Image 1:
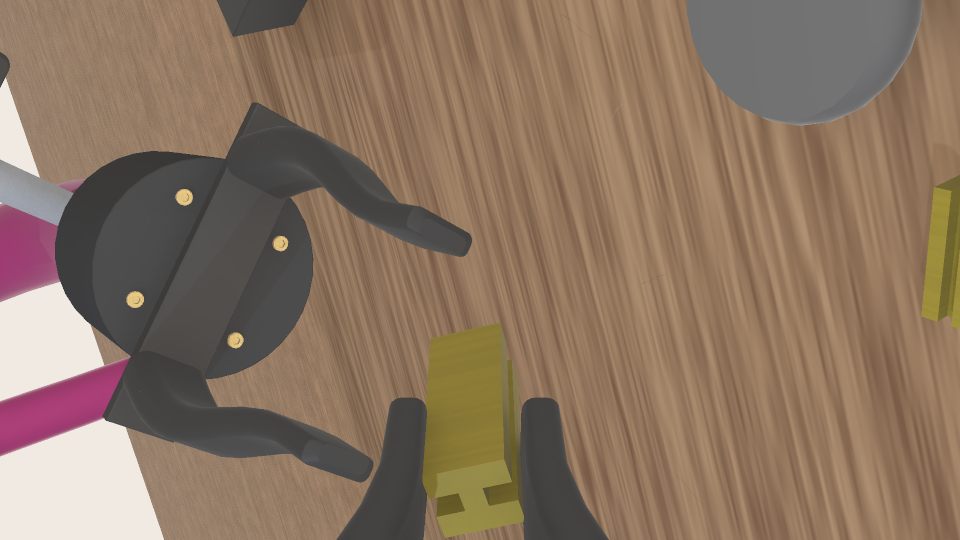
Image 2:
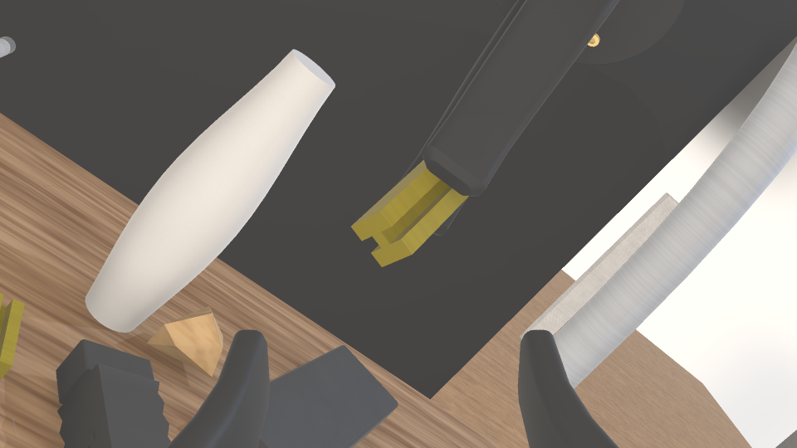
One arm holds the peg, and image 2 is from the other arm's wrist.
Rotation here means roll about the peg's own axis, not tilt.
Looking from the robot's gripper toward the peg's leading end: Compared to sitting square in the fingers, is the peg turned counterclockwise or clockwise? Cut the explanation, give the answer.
counterclockwise

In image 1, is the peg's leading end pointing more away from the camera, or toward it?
away

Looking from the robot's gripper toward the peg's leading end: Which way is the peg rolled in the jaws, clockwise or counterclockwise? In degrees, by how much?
16 degrees counterclockwise

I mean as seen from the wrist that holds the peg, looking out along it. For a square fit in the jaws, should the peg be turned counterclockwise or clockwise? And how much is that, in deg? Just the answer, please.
16 degrees clockwise
